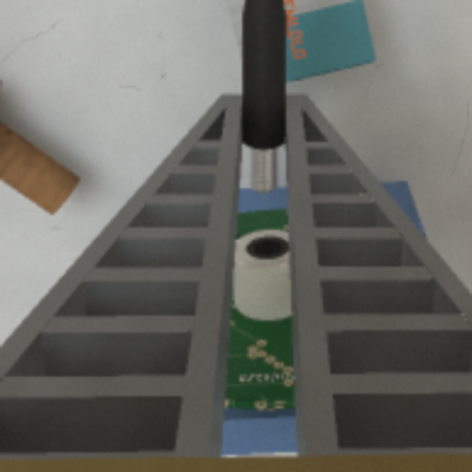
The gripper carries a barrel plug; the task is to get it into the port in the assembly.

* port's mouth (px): (267, 247)
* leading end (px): (263, 189)
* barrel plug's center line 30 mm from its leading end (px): (264, 51)
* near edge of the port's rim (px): (268, 255)
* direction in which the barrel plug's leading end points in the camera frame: [-0.02, 0.95, 0.33]
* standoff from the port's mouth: 0.0101 m
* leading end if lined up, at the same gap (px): (265, 203)
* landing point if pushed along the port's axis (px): (266, 232)
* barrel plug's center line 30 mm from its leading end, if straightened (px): (256, 51)
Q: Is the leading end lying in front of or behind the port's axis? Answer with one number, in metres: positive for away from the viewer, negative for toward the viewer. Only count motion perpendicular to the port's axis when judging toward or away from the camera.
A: 0.0063
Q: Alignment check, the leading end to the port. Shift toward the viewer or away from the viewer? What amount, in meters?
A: toward, 0.0063 m
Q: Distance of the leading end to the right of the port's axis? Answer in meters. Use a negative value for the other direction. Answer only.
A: -0.0002
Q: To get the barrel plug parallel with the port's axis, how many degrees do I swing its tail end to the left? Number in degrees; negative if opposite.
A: 3
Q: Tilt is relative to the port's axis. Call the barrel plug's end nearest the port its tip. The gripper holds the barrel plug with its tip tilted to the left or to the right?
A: The tip is tilted to the left.
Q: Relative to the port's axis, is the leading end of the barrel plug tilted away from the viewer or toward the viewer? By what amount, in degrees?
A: away, 1°
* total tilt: 3°
